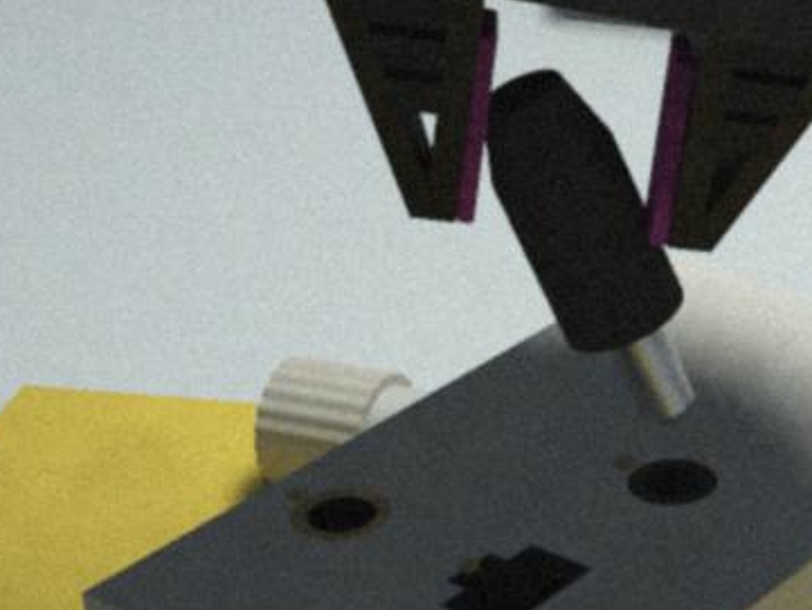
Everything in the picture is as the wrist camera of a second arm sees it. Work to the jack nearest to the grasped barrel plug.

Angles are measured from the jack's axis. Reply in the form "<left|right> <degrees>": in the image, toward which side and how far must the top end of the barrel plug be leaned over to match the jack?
right 20
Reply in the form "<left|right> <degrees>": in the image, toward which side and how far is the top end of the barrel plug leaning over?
left 20
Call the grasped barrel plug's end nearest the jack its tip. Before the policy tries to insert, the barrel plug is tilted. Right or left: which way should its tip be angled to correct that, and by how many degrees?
Left, 20 degrees
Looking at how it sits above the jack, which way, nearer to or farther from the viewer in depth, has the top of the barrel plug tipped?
Toward the viewer
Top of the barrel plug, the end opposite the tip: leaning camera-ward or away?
Camera-ward
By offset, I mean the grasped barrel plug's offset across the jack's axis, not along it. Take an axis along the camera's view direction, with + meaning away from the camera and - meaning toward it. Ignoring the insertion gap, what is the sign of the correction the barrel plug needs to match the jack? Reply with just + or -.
+
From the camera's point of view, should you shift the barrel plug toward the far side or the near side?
The far side
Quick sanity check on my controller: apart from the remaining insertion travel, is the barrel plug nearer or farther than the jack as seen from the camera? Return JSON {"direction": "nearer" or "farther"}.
{"direction": "nearer"}
